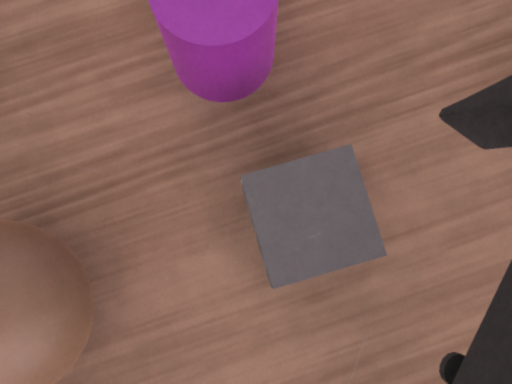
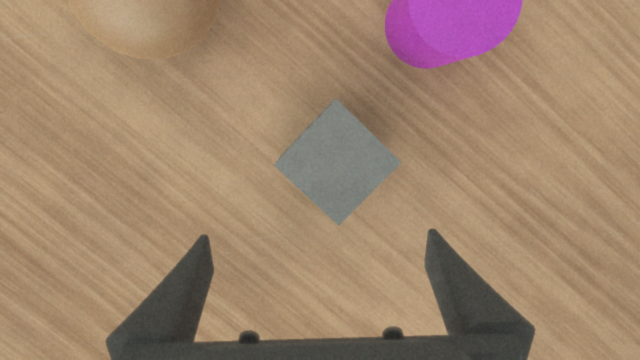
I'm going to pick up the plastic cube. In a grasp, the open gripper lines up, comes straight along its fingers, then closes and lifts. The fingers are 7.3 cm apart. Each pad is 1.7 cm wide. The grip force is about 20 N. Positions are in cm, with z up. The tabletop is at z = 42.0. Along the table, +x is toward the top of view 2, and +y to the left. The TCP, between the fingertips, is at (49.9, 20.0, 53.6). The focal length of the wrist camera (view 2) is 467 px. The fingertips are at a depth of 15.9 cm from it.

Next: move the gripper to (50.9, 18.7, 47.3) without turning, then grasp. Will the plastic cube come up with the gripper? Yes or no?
No
